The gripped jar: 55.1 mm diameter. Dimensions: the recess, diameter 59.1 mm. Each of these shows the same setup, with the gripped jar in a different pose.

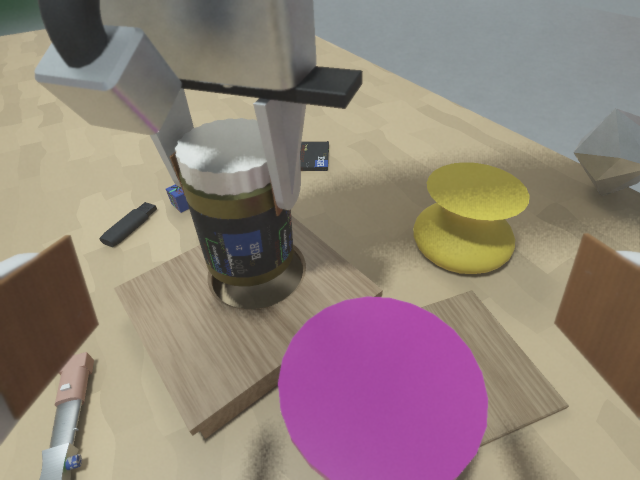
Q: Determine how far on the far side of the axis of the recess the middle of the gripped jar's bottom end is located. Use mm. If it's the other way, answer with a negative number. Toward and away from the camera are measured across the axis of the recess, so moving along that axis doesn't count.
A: +6
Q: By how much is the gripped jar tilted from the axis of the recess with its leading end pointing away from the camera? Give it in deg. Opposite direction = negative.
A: +1
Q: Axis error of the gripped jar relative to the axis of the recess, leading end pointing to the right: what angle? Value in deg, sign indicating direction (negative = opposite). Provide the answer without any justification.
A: -2
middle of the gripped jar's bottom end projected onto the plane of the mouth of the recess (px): x=252, y=263
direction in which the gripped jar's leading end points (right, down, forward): [-0.01, 0.72, 0.70]

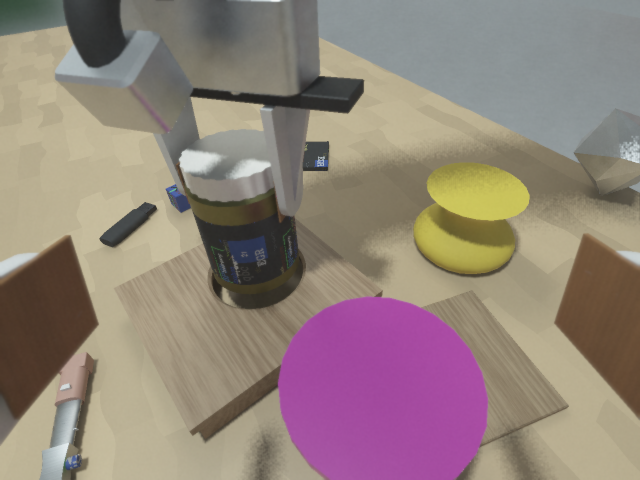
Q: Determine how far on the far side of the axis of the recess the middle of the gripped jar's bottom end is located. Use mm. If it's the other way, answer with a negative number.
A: +3
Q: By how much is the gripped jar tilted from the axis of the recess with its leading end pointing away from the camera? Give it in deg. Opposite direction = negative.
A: -2
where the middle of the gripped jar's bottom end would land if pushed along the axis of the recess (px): x=257, y=265
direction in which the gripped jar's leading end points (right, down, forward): [0.04, 0.75, 0.66]

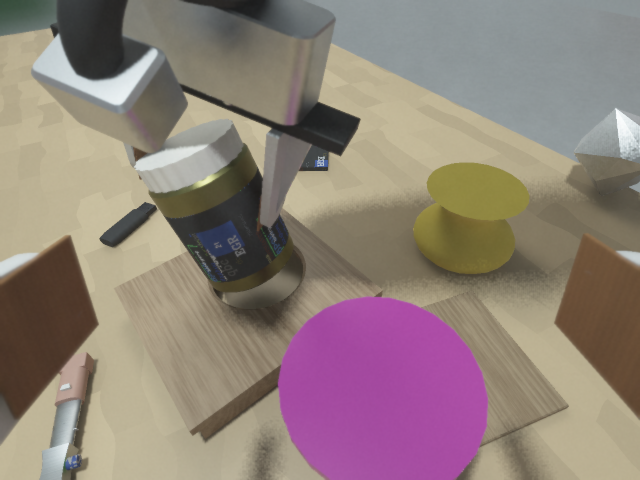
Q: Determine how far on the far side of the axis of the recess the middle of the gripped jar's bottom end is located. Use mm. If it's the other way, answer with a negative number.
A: -5
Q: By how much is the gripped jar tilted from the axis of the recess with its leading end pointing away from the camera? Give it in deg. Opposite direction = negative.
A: -12
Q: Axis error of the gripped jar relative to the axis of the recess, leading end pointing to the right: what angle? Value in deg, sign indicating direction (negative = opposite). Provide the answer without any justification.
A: +14
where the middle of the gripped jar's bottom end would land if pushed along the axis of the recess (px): x=255, y=275
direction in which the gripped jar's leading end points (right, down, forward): [0.33, 0.77, 0.55]

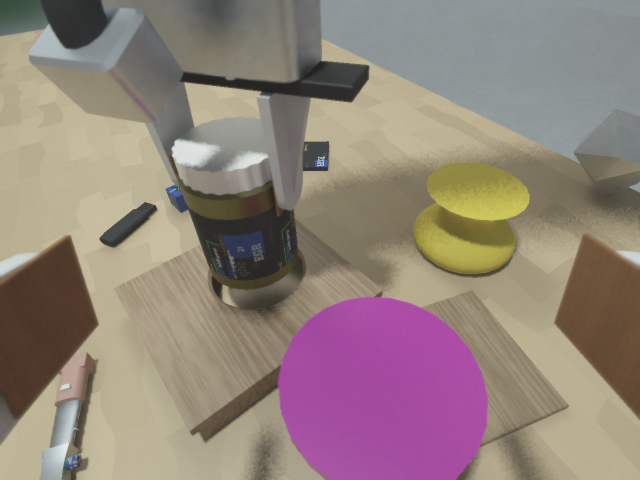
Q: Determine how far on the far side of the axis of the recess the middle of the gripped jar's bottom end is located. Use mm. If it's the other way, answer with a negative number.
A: 0
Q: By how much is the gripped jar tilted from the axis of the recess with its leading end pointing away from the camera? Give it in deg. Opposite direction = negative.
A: 0
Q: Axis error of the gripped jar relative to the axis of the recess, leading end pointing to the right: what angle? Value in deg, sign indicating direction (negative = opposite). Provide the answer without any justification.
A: 0
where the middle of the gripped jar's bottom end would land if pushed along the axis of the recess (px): x=257, y=269
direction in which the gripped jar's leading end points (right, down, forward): [0.04, 0.72, 0.69]

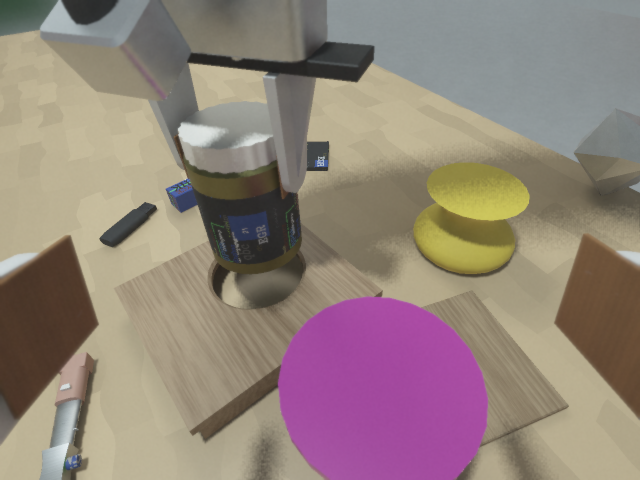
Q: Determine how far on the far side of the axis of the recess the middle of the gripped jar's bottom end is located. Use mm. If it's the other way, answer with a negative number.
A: +5
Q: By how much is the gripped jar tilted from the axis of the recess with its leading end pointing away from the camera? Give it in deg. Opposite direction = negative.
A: -2
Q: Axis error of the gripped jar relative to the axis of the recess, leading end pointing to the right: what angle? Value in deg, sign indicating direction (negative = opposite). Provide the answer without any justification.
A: 0
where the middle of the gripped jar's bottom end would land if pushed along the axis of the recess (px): x=262, y=262
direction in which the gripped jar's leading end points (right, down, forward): [0.04, 0.74, 0.67]

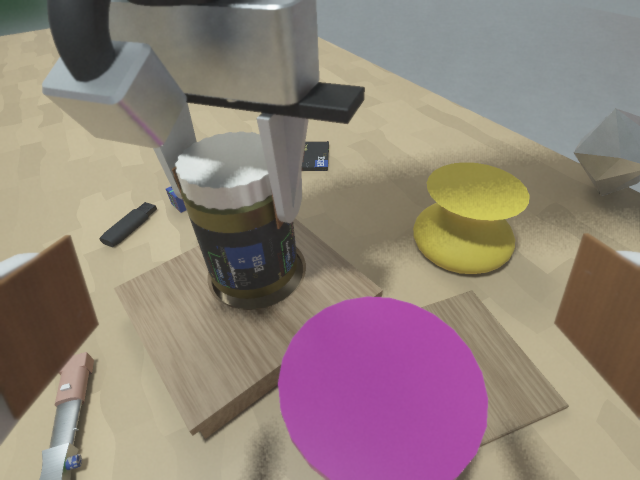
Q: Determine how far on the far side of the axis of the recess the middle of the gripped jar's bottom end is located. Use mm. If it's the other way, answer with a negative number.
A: +1
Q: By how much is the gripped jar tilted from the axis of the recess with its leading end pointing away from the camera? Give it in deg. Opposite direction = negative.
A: 0
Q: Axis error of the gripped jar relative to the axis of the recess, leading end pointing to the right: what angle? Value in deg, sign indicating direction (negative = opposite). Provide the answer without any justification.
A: 0
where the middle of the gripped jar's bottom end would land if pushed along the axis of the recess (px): x=255, y=269
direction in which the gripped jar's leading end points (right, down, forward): [0.03, 0.72, 0.69]

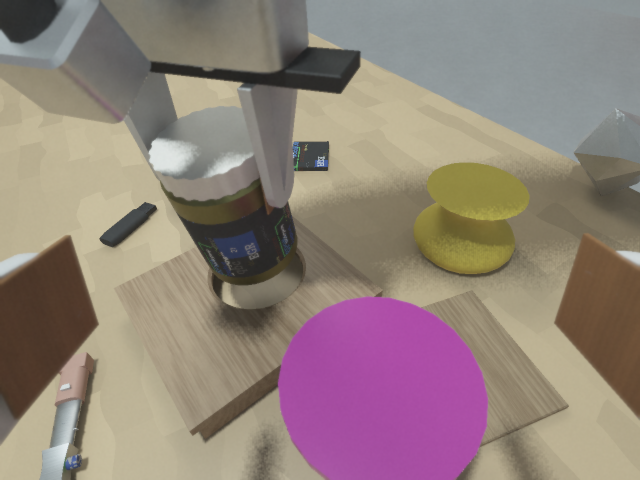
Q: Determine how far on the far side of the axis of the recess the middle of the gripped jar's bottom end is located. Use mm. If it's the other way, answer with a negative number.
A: -1
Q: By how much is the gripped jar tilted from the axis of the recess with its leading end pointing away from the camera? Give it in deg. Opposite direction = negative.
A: +6
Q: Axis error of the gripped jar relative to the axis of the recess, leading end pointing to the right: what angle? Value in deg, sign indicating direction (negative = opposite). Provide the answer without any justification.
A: +6
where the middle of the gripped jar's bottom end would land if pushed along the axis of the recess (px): x=258, y=270
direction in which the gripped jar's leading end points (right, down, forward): [0.12, 0.62, 0.78]
